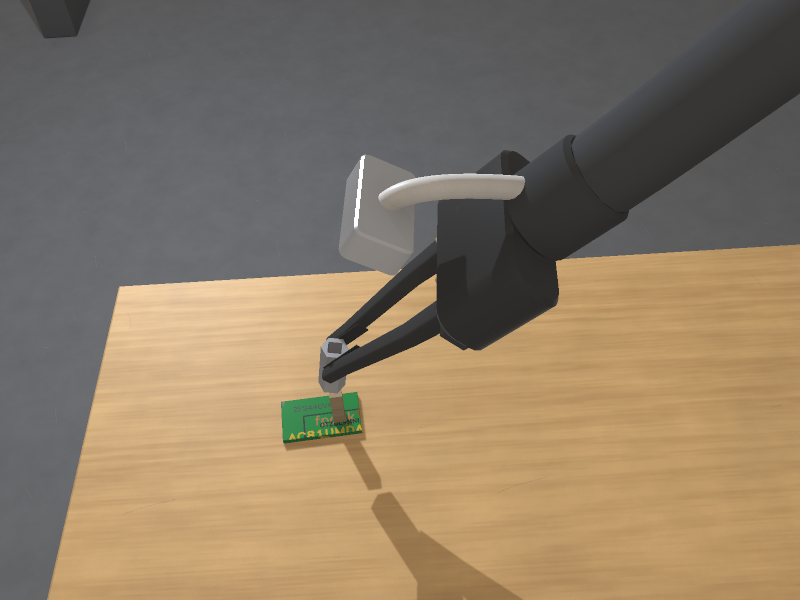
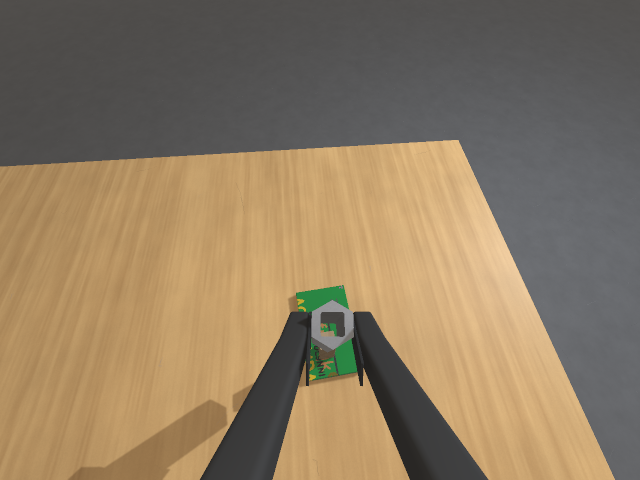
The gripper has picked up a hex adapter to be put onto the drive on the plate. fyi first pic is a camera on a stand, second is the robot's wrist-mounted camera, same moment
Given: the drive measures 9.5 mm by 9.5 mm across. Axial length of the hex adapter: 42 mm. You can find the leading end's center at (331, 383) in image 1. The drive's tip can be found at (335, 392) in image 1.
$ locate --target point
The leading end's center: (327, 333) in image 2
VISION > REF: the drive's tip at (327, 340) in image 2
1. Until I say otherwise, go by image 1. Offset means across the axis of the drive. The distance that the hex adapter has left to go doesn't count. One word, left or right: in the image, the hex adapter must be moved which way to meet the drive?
right
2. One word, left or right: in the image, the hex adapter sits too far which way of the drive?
left
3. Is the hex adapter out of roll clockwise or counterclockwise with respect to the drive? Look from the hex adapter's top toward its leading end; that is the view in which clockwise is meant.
clockwise
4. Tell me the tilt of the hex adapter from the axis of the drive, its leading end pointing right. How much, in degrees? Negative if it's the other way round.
-9
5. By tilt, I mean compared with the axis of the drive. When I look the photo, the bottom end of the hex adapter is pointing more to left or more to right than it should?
left
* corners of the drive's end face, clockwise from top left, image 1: (328, 387), (340, 386), (342, 396), (329, 398)
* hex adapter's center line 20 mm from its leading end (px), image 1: (333, 367)
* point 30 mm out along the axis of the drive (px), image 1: (331, 368)
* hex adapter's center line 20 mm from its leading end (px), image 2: (329, 329)
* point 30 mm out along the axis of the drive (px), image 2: (328, 326)
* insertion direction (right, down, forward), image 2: [0.00, 0.50, 0.87]
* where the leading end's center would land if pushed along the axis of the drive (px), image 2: (326, 337)
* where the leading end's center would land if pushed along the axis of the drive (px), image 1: (333, 392)
